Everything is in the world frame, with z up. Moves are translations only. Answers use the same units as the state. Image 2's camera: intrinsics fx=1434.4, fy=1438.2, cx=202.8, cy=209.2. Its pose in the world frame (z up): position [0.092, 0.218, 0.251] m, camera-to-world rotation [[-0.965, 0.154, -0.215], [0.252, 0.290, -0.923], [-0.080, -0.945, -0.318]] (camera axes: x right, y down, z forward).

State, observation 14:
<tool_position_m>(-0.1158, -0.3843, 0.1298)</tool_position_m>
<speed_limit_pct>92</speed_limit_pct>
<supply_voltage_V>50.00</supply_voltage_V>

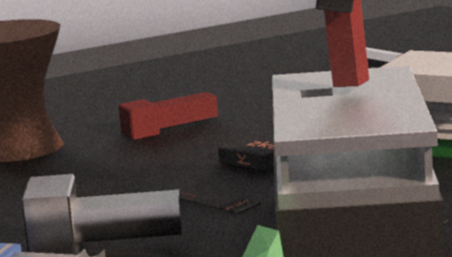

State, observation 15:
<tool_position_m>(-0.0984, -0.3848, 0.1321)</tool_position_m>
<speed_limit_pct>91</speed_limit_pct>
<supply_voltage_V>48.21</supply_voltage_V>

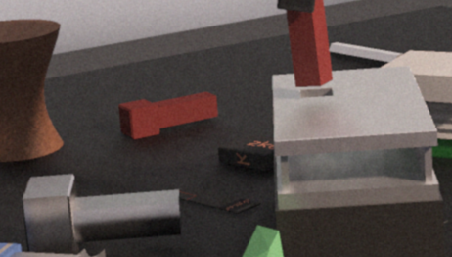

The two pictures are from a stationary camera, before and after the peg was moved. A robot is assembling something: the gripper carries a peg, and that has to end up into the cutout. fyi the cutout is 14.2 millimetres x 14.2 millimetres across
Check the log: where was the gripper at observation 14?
(-0.1158, -0.3843, 0.1298)
